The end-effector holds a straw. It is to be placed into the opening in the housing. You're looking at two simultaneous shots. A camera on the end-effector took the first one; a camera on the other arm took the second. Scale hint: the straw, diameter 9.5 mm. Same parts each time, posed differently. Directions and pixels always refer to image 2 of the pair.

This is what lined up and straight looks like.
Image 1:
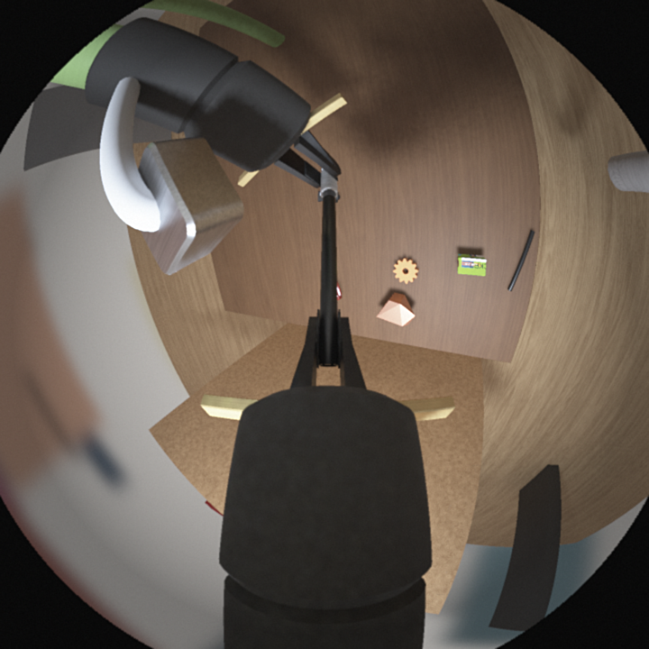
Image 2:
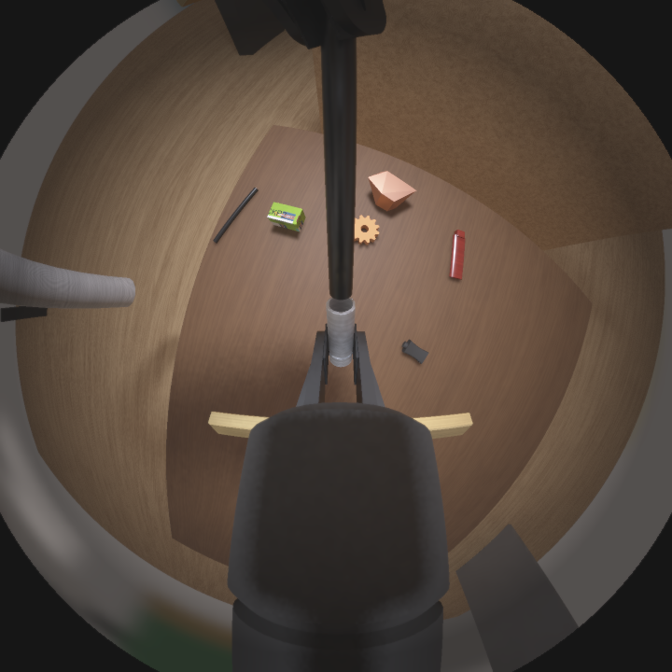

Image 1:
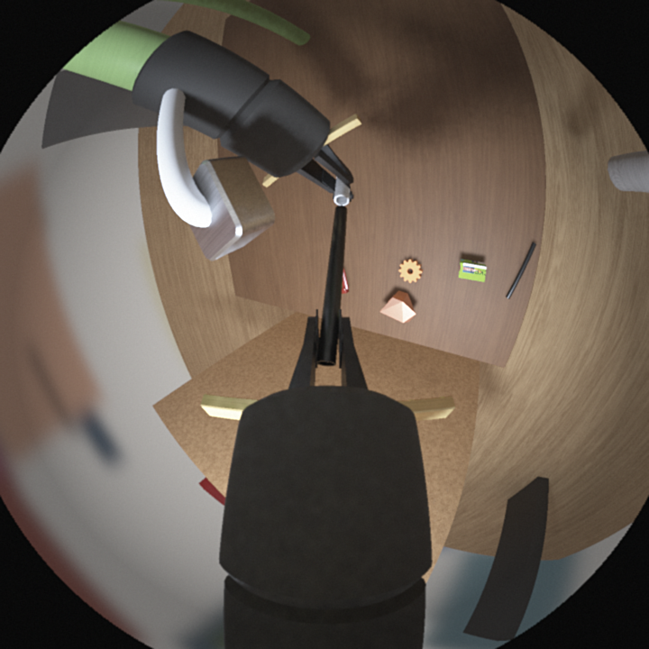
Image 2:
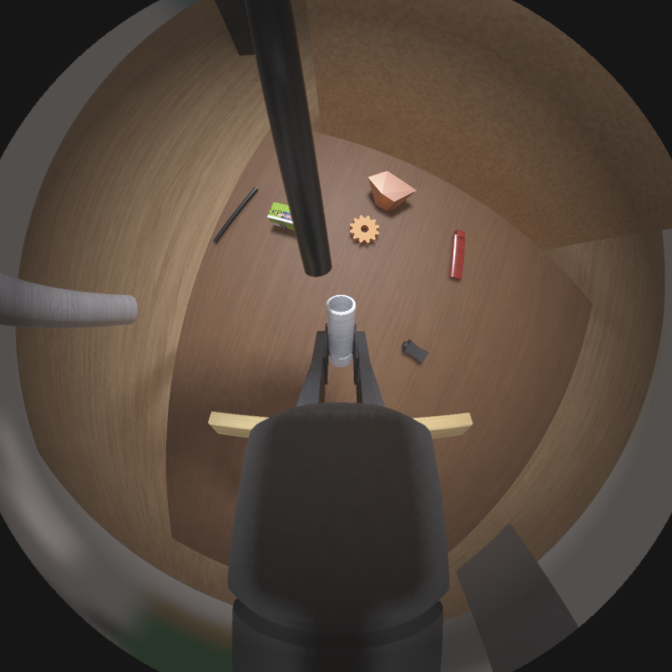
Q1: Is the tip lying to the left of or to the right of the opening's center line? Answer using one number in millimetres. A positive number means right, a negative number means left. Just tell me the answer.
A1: -8
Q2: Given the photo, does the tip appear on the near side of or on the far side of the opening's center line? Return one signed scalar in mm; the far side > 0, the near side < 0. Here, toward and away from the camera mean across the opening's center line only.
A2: -8
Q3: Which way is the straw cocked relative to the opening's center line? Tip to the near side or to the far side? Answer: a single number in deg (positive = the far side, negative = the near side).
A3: 6
